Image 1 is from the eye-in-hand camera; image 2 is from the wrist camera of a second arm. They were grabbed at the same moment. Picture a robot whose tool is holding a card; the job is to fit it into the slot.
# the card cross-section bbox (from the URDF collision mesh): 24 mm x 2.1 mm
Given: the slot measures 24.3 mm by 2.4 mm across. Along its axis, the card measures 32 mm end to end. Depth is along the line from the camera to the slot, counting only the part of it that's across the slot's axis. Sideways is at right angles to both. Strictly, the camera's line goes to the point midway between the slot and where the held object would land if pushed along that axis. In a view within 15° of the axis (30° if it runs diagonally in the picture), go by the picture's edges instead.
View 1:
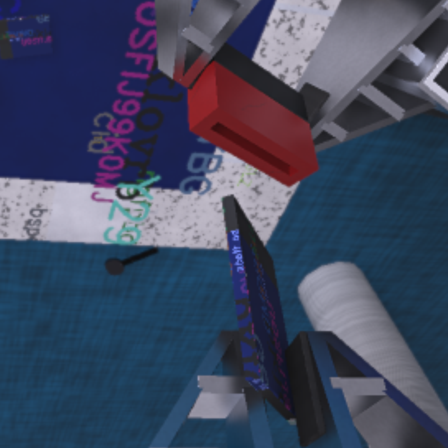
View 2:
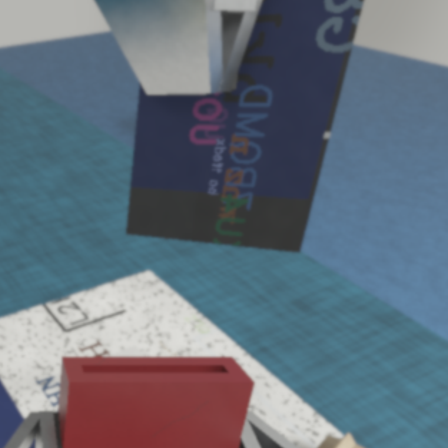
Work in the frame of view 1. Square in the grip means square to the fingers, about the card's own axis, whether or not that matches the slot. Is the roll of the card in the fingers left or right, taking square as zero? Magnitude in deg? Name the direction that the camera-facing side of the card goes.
left, 29 degrees
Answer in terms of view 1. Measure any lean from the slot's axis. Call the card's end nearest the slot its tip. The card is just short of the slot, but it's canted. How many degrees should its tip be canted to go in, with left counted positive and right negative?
-2°
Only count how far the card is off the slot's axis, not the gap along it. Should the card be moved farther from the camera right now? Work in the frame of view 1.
Yes
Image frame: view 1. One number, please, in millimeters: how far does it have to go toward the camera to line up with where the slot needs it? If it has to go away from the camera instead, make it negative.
-4 mm
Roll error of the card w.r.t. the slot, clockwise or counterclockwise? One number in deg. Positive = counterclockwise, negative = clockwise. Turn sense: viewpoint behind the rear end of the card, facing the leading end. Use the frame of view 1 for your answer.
-26
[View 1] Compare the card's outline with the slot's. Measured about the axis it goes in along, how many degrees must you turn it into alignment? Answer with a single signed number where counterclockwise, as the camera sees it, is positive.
+26 degrees
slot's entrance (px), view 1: (256, 150)
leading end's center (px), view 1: (248, 229)
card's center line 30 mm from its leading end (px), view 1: (274, 391)
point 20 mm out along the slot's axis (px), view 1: (266, 228)
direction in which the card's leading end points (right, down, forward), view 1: [0.03, -0.81, 0.59]
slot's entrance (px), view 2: (154, 368)
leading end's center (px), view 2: (207, 241)
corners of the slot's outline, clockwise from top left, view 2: (80, 365), (223, 365), (229, 372), (83, 372)
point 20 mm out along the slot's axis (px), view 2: (171, 256)
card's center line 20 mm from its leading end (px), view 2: (231, 98)
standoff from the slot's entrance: 22 mm
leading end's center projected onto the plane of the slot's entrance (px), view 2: (183, 368)
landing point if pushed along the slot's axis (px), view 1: (238, 140)
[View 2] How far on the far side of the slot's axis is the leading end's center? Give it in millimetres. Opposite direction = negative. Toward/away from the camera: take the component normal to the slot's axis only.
2
